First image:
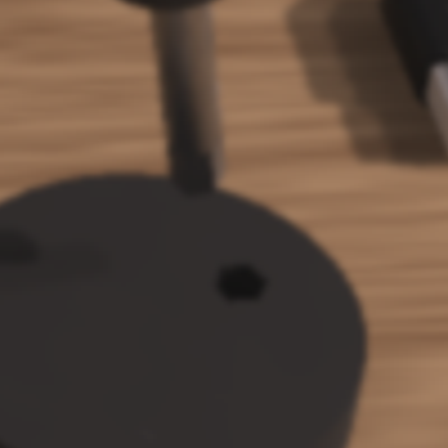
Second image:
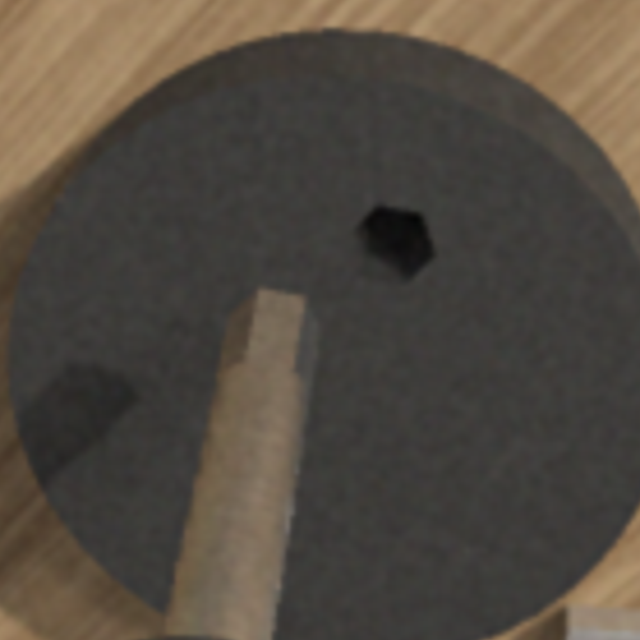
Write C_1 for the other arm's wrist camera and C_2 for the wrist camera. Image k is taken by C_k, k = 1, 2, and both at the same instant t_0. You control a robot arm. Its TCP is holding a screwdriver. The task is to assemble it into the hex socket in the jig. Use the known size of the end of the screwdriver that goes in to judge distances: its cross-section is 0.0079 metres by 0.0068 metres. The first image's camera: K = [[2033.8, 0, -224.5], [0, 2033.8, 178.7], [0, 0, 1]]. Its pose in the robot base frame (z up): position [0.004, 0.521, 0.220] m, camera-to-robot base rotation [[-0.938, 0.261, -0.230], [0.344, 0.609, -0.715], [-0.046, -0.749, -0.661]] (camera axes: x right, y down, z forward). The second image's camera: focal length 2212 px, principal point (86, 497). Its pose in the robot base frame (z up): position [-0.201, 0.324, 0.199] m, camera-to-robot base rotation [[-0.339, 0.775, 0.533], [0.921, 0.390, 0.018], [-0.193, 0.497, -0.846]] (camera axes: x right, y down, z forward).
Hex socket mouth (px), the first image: (239, 282)
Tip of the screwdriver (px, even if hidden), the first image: (198, 177)
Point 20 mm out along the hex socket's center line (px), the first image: (254, 178)
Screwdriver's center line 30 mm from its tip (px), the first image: (183, 36)
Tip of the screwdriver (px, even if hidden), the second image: (275, 319)
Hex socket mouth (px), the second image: (391, 245)
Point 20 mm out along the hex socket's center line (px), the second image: (372, 341)
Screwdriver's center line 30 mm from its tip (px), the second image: (229, 571)
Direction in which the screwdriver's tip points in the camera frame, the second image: [0.18, -0.69, 0.70]
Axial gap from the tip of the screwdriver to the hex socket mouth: 0.0152 m
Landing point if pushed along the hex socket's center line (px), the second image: (296, 247)
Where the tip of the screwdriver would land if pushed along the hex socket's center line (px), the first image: (188, 256)
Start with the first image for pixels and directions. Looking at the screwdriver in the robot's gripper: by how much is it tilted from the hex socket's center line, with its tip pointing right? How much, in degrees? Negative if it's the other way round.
7.6
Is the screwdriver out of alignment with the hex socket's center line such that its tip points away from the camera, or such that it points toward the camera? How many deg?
Away, 12.0 degrees
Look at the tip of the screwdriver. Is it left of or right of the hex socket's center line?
Left
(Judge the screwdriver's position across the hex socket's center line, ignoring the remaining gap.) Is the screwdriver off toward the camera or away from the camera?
away from the camera
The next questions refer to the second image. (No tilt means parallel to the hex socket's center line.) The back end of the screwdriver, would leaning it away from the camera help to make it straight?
No
